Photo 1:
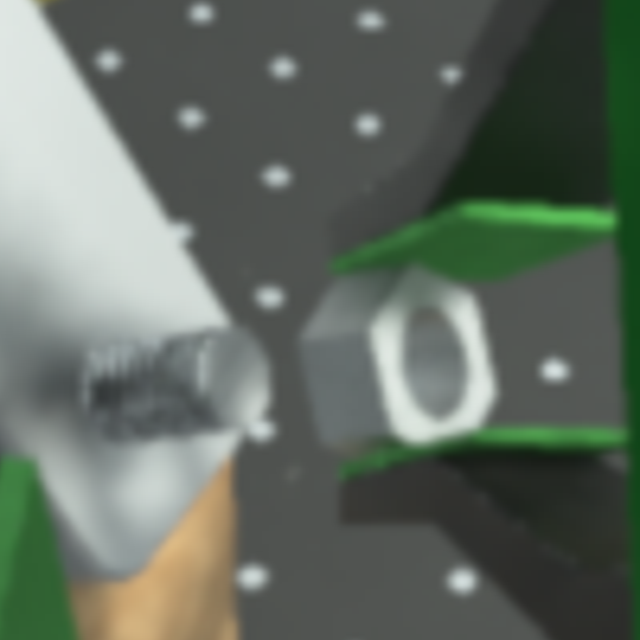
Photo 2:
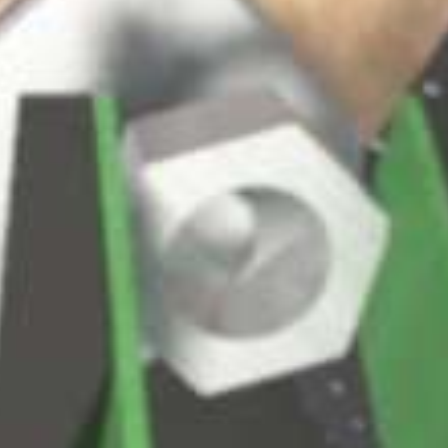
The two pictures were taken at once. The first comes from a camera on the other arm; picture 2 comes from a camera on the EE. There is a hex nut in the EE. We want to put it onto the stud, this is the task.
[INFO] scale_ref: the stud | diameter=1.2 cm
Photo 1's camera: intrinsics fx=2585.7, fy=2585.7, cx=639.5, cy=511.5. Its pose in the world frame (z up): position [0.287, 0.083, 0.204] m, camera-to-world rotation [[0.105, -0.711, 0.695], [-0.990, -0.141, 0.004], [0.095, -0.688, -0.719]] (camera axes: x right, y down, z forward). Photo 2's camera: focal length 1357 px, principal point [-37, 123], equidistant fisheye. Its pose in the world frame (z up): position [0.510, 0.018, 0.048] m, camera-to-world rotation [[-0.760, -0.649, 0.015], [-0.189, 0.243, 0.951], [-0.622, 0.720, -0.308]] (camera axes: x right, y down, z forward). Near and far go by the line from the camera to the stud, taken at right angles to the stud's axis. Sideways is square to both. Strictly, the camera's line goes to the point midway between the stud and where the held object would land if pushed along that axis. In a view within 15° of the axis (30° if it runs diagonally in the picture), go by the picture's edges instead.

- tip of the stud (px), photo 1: [237, 377]
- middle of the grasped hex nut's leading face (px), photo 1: [360, 374]
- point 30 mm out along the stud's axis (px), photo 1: [457, 344]
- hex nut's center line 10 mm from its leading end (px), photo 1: [433, 363]
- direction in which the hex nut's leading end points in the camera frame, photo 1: [-0.84, 0.09, 0.53]
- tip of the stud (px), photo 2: [193, 240]
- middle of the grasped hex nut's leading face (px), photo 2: [224, 211]
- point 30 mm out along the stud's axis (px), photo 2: [259, 413]
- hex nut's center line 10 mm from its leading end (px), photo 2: [248, 263]
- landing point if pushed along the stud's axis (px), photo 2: [201, 162]
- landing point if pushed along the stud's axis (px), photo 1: [281, 385]
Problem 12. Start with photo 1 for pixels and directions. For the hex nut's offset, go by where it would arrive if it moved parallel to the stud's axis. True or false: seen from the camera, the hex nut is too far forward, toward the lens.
False
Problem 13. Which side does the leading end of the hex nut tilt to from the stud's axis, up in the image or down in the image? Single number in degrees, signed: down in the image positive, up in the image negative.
0
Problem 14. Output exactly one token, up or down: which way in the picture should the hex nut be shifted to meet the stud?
up
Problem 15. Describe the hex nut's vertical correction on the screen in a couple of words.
Move it up
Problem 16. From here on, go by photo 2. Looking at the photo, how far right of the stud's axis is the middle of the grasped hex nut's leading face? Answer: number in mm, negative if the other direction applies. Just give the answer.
3.4
